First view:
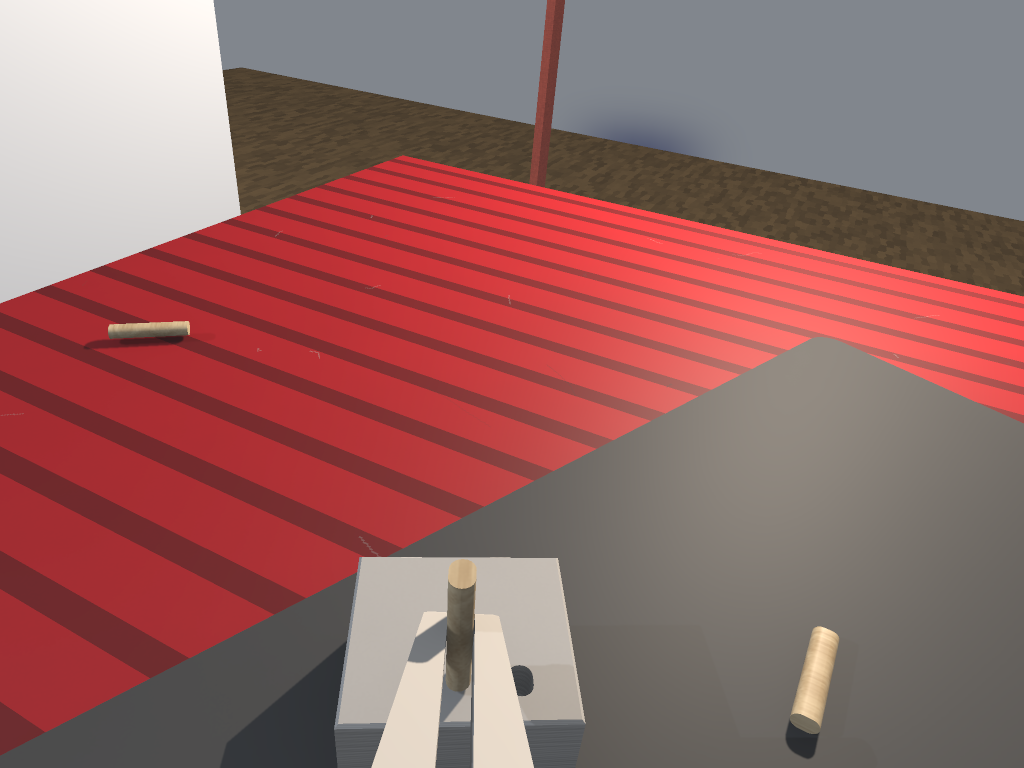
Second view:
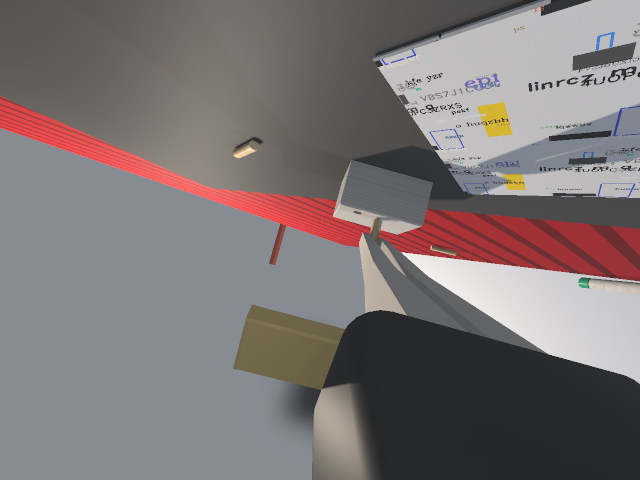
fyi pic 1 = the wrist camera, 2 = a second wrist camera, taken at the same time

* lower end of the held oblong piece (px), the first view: [458, 676]
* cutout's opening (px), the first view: [520, 680]
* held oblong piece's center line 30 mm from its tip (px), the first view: [462, 579]
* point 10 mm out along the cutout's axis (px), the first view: [524, 651]
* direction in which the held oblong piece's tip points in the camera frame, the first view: [-0.06, 0.84, 0.54]
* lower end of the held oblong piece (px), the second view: [377, 220]
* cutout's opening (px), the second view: [357, 212]
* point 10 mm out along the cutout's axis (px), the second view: [353, 228]
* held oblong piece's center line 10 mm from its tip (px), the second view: [374, 235]
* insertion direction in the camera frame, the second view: [0.26, -0.96, 0.10]
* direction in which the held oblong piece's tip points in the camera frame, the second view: [0.24, -0.97, 0.10]
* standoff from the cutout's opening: 1.2 mm
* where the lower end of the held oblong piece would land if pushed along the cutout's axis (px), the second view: [378, 218]
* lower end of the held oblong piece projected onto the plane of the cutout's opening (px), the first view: [458, 679]
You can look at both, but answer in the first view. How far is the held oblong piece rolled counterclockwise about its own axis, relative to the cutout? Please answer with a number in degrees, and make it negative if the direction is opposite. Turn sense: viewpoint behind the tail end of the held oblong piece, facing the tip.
-3
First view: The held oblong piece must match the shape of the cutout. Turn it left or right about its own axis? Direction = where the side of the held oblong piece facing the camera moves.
right
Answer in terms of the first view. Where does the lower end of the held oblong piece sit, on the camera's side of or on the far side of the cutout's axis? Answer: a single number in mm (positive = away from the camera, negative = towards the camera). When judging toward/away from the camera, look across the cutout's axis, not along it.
-1.5
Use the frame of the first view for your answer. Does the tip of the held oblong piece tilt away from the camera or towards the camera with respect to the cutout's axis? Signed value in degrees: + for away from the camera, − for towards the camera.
0
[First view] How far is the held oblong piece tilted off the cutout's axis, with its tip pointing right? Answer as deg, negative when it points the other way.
1
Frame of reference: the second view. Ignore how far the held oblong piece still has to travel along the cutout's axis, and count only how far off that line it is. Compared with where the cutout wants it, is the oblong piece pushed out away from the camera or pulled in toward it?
Pushed out
